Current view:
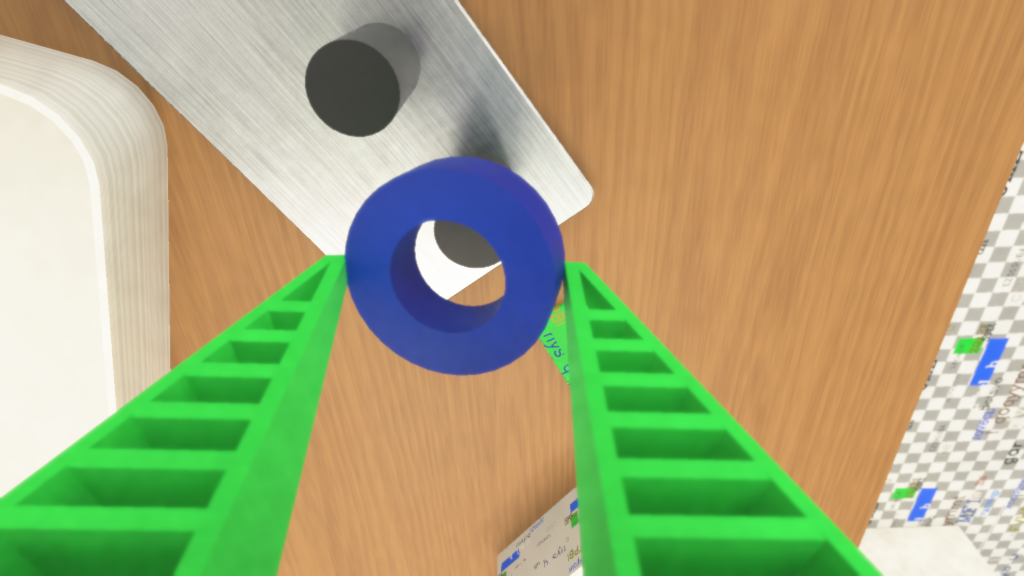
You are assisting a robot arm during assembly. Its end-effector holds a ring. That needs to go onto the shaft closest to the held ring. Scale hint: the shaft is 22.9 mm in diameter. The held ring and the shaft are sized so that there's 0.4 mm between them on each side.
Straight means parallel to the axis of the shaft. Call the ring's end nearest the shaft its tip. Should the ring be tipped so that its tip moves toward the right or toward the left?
Its tip should move toward the left.

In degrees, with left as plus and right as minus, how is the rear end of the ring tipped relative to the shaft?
+13°

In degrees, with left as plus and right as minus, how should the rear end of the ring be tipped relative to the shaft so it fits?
-13°

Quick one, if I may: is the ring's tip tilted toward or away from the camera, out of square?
Away

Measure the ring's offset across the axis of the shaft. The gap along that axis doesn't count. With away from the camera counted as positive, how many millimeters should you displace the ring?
9.5 mm

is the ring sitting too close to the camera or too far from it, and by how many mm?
too close to the camera, 9.5 mm
